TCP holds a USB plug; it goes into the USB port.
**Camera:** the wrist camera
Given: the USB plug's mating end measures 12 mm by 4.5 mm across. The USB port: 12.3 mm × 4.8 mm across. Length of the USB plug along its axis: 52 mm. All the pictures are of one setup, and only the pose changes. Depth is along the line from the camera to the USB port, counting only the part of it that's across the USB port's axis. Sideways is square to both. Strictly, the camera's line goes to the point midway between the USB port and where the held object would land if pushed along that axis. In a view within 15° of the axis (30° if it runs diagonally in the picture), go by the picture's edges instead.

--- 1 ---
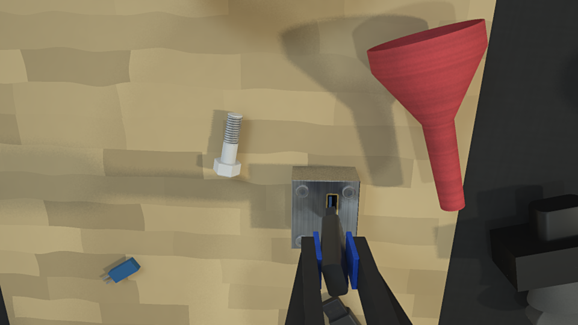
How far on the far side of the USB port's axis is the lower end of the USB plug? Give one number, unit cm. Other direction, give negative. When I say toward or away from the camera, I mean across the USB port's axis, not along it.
0.24

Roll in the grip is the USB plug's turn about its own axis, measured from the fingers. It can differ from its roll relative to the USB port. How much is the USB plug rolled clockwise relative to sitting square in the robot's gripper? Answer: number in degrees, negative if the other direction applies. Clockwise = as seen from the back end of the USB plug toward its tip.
-16.1

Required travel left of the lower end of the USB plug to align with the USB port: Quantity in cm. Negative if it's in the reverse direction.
-0.03
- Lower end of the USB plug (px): (333, 217)
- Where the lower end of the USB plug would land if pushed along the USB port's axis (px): (332, 210)
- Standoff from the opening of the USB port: 0.83 cm

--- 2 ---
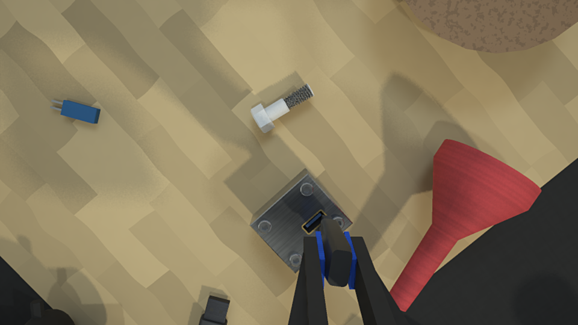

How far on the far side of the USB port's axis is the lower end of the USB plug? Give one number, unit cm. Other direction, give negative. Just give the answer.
0.29

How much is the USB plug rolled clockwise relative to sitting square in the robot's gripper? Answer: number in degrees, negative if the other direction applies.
8.6

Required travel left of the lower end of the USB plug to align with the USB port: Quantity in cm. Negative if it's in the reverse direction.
0.38
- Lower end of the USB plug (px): (324, 227)
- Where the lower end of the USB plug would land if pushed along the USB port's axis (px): (323, 225)
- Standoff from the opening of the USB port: 0.34 cm

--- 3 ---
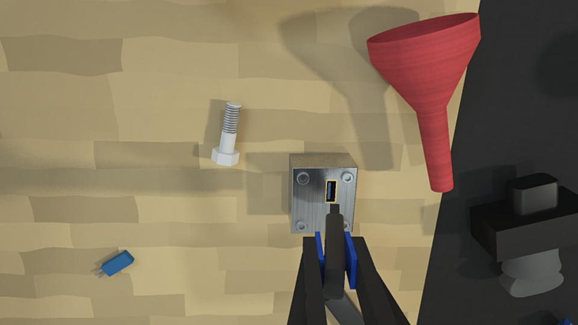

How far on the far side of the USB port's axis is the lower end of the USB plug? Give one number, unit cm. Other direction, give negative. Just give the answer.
0.28

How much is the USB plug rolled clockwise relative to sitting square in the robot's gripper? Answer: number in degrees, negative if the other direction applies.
0.1

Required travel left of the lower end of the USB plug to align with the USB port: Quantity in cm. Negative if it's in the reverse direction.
-0.28
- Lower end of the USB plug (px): (334, 214)
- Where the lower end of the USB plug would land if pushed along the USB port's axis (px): (327, 197)
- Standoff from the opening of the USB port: 1.84 cm

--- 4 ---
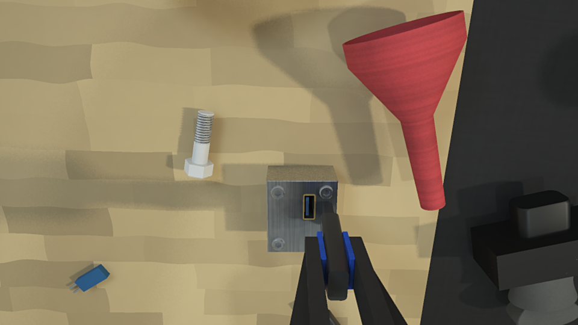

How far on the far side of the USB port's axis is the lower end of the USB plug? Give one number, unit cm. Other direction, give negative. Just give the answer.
0.44

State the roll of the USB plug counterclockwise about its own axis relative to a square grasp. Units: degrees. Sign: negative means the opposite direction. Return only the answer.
0.0

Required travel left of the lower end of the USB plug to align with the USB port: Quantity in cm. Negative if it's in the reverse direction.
0.81
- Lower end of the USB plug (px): (327, 213)
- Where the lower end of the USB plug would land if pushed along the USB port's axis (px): (327, 212)
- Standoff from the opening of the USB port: 0.06 cm

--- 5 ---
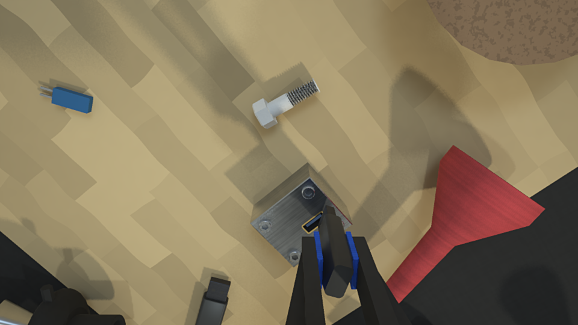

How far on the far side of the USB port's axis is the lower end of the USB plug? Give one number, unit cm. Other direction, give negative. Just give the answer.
-0.44

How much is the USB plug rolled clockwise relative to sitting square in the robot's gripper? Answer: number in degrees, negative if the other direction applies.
17.7

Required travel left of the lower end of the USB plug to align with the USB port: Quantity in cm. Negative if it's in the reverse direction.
0.58
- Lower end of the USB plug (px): (325, 216)
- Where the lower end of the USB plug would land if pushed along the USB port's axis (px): (325, 212)
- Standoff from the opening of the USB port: 0.41 cm

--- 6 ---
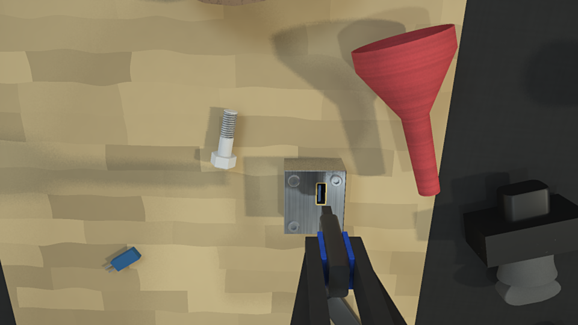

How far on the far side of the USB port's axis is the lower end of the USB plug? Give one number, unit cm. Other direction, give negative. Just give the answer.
0.00

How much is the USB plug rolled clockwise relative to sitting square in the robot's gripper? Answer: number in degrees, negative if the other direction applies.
0.0

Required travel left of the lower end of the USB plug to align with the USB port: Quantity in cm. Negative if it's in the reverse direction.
0.00
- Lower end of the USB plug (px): (325, 216)
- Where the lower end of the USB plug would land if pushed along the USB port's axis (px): (321, 193)
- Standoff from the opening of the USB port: 2.77 cm
